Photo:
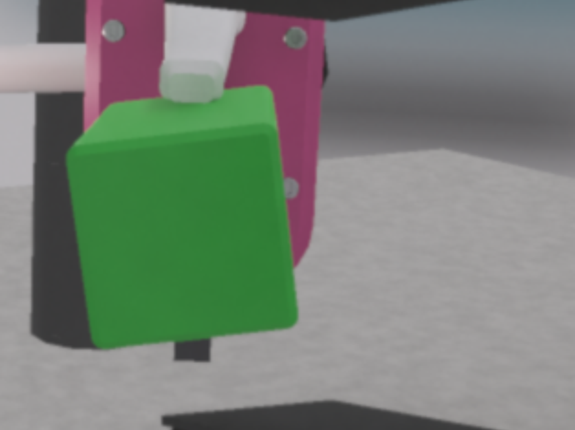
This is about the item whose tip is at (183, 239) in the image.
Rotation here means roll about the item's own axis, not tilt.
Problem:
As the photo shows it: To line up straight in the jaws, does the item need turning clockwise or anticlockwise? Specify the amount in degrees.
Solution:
Clockwise, 9°

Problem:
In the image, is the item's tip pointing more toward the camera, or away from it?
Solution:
Toward

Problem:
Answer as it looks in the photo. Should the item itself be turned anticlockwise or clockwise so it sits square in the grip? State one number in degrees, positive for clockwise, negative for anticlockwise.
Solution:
9

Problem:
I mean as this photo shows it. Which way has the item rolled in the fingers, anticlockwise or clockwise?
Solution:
Anticlockwise
